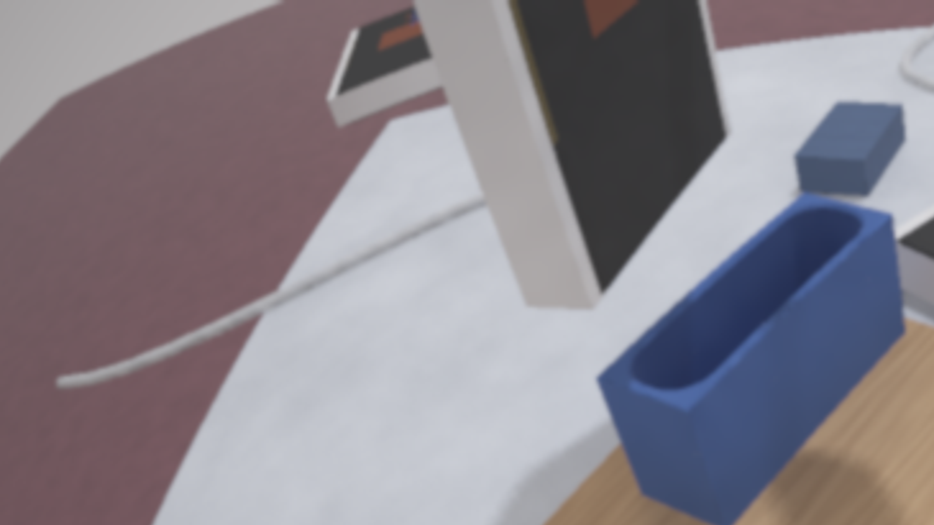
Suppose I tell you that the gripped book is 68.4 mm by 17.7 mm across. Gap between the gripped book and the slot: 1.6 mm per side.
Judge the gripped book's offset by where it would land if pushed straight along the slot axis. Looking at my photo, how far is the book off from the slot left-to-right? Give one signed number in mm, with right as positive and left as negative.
-19.7 mm
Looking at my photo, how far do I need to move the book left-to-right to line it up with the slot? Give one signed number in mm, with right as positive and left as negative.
+19.7 mm
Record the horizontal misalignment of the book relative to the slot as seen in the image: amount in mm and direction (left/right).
19.7 mm left
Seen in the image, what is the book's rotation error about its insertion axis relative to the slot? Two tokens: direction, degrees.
anticlockwise 16
